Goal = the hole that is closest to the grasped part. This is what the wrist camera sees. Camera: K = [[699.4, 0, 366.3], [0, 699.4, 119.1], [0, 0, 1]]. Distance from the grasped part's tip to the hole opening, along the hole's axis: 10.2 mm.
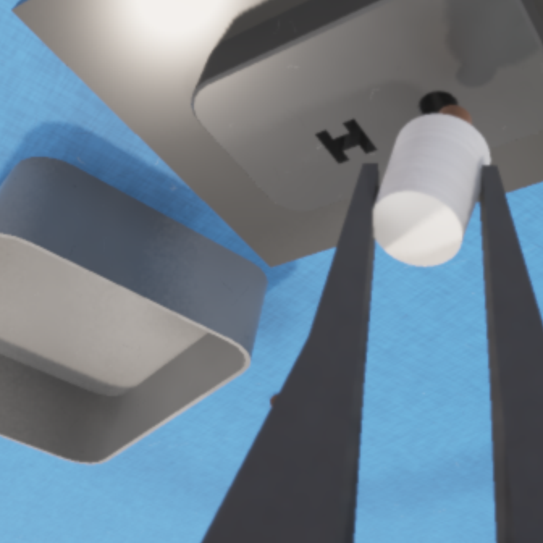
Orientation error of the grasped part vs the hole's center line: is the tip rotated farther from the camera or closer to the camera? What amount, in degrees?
11° farther
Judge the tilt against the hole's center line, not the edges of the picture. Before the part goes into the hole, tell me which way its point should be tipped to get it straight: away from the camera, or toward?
Toward
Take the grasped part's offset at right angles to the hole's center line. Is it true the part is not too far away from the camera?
Yes
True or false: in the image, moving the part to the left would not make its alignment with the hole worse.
True
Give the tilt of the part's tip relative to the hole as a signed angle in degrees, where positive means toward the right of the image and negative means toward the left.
+11°
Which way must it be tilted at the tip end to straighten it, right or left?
left
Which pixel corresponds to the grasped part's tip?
(454, 119)
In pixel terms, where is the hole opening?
(438, 106)
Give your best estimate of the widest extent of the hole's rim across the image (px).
38
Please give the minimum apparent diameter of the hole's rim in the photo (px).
29
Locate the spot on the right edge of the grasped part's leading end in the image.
(471, 121)
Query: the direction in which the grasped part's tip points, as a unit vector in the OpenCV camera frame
[0.28, -0.49, 0.83]
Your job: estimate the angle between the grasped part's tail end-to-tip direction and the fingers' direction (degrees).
15
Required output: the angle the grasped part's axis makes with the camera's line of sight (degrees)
31
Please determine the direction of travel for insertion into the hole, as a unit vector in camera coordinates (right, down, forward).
[0.08, -0.65, 0.75]
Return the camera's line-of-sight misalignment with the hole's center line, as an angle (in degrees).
40
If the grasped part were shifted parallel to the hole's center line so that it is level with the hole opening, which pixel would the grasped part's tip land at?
(453, 93)
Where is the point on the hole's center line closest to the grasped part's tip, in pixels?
(438, 133)
